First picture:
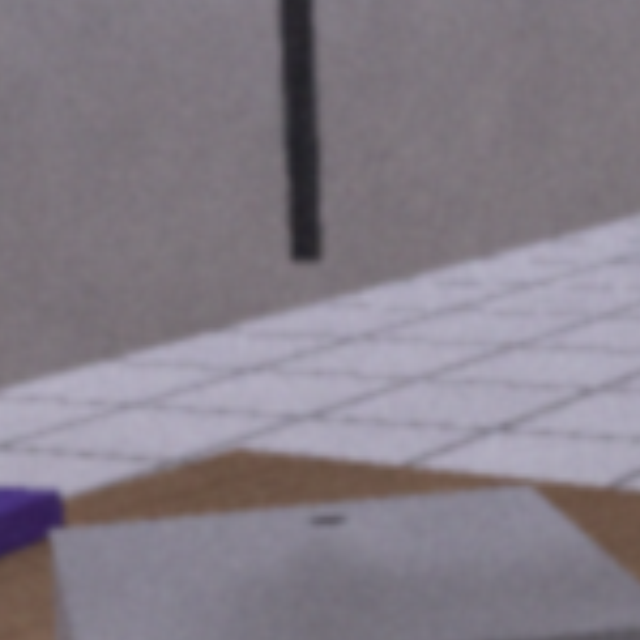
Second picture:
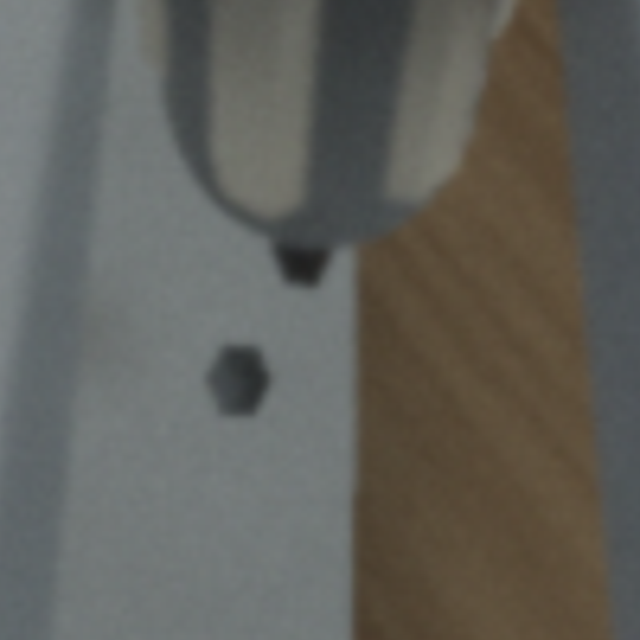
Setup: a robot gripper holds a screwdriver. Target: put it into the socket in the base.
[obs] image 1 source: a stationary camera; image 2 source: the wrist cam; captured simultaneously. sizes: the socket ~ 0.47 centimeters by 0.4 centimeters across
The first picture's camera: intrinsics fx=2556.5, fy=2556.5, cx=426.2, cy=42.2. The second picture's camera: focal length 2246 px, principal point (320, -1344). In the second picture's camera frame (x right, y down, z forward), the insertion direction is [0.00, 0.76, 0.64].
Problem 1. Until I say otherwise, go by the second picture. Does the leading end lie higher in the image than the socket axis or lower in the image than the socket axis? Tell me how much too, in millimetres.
higher, 0.2 mm
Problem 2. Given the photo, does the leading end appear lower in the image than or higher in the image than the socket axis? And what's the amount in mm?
higher, 0.2 mm
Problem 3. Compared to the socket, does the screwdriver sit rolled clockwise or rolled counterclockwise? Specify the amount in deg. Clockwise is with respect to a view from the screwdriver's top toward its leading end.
Can't tell exactly from this view: somewhere between 25° clockwise and 3° counterclockwise. A closer look or another angle would help.
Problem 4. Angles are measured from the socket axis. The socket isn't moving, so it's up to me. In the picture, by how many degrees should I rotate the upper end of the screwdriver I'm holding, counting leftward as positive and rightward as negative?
2°
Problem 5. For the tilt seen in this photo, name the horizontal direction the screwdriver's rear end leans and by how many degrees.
Right, 2°
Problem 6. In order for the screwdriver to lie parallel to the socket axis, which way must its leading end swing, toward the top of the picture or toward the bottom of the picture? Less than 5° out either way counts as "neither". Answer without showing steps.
neither
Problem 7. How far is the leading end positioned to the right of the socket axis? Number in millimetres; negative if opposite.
+4.6
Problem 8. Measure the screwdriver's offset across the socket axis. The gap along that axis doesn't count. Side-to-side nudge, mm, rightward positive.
-4.6 mm
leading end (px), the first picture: (306, 261)
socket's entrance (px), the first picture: (328, 520)
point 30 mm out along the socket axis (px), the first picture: (313, 242)
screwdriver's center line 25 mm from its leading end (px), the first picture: (297, 30)
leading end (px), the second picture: (302, 255)
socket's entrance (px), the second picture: (239, 379)
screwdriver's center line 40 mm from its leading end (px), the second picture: (323, 28)
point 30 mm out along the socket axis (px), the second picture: (227, 246)
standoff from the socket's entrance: 27.5 mm
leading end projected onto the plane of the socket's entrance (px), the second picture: (304, 376)
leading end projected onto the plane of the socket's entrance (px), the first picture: (319, 511)
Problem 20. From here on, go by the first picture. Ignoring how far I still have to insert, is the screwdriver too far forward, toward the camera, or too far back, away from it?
It's too far back.
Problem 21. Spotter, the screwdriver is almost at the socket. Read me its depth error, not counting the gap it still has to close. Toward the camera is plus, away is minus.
-4.5 mm
